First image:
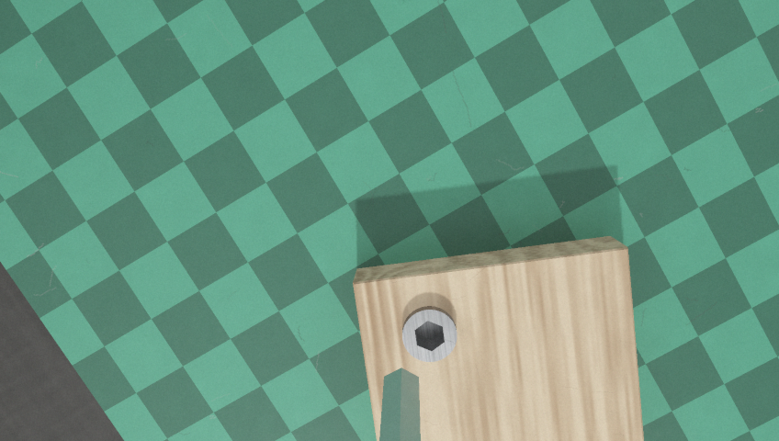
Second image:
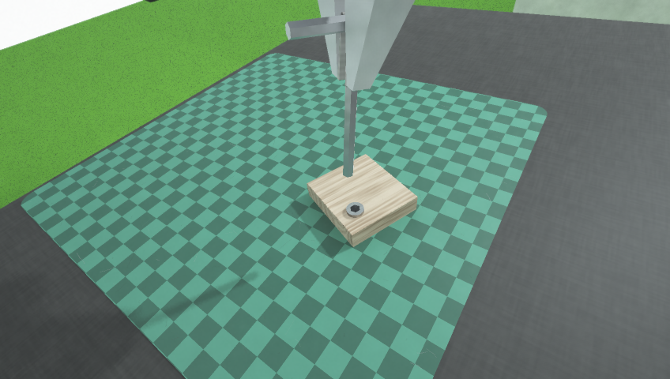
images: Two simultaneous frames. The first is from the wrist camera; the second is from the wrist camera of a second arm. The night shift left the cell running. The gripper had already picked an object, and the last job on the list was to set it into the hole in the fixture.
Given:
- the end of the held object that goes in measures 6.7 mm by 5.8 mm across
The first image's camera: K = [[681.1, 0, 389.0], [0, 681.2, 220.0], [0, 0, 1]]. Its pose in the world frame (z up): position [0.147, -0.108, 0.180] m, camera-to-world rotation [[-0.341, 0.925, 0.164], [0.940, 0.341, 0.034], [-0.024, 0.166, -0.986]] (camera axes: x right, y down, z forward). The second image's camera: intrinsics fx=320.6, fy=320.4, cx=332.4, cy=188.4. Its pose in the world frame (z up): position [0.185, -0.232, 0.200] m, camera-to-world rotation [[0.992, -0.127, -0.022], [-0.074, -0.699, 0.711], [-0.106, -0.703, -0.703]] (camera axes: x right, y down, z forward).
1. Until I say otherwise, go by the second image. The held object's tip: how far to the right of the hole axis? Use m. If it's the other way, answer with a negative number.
-0.002
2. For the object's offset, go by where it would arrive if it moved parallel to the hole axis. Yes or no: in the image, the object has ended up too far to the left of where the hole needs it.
Yes
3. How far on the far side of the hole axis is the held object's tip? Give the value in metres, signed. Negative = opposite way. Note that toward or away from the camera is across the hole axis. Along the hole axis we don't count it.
-0.008
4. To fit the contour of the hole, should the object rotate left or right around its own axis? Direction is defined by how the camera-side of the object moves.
right
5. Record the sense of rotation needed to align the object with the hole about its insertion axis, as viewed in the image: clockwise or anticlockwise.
anticlockwise
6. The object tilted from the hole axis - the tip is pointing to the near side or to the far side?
near side
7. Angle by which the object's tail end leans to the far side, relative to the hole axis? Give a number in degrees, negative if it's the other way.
2
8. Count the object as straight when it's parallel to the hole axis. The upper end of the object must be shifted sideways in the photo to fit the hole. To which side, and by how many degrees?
Left, 6°
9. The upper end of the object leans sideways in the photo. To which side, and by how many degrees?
Right, 6°
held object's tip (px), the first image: (401, 384)
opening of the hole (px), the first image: (429, 336)
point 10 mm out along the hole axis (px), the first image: (431, 351)
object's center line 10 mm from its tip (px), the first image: (400, 417)
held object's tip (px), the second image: (348, 174)
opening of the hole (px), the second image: (355, 208)
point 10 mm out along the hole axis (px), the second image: (354, 198)
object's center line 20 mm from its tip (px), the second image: (349, 146)
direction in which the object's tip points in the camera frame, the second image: [0.00, 0.74, 0.68]
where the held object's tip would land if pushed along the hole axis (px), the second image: (352, 217)
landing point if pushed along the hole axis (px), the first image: (402, 313)
